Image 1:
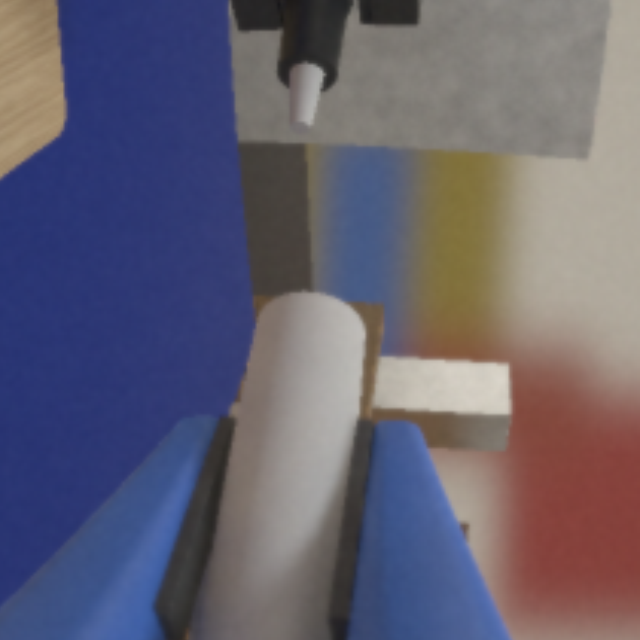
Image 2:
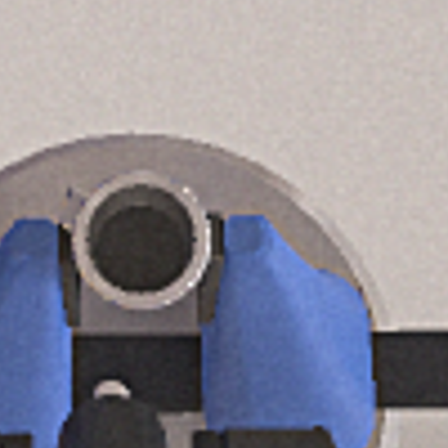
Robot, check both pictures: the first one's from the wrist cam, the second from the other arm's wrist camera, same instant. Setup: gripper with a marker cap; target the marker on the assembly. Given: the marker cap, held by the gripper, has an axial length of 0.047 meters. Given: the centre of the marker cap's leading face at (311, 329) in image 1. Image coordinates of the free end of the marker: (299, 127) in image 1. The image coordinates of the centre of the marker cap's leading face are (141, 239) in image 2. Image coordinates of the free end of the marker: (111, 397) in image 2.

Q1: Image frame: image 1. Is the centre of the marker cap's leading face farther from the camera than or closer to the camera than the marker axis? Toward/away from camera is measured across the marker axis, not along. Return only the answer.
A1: Farther
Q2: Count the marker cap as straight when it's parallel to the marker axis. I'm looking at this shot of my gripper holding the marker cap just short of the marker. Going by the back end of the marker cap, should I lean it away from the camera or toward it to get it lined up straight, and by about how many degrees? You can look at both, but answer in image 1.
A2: Away from the camera, 20°
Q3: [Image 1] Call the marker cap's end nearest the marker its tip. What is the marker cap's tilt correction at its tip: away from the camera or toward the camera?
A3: The tip needs 20° toward the camera.
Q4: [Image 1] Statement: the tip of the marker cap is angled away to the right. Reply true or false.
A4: true
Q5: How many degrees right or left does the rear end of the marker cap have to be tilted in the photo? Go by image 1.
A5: 4° right.
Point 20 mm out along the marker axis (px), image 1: (284, 259)
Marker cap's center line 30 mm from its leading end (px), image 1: (281, 549)
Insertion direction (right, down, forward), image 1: [0.00, -0.90, 0.43]
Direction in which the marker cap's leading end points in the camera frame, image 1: [-0.01, -0.70, 0.72]
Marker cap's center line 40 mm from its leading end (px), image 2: (140, 251)
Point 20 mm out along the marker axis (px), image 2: (109, 311)
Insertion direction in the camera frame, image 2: [-0.02, 0.23, -0.97]
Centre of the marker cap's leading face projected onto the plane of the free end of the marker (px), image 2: (148, 344)
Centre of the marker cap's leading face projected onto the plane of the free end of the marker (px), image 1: (327, 147)
